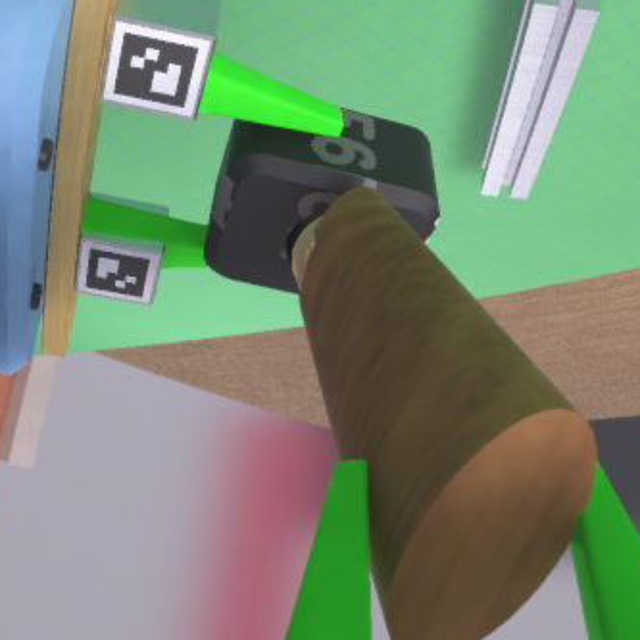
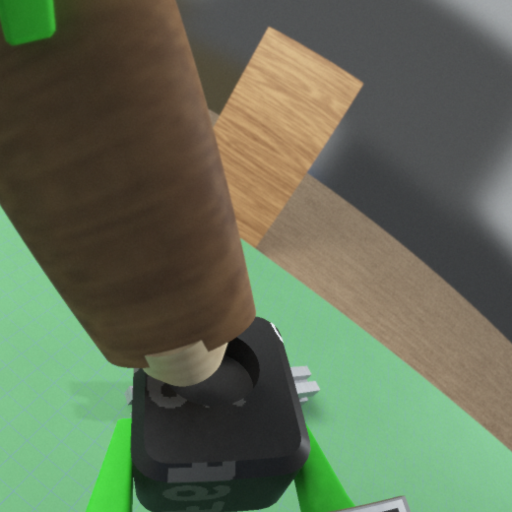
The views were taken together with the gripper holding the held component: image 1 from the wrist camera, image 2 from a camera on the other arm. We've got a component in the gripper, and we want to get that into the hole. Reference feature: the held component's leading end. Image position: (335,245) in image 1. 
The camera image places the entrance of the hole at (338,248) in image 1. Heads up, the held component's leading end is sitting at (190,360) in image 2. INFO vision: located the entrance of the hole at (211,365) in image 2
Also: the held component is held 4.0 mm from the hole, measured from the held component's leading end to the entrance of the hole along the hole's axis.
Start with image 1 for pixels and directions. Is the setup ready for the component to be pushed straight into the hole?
Not yet. Tilt the component's tail end 12° to the left and 18° away from the viewer, pivoting on its leading end. Move the component 4.8 mm away from the viewer. Then push it straight in.
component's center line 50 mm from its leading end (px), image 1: (425,428)
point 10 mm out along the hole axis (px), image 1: (338,290)
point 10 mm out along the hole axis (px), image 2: (217,330)
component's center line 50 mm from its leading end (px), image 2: (67,90)
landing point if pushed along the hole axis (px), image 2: (189,373)
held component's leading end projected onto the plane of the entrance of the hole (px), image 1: (335,229)
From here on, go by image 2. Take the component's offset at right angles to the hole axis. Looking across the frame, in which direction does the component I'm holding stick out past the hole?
To the left.
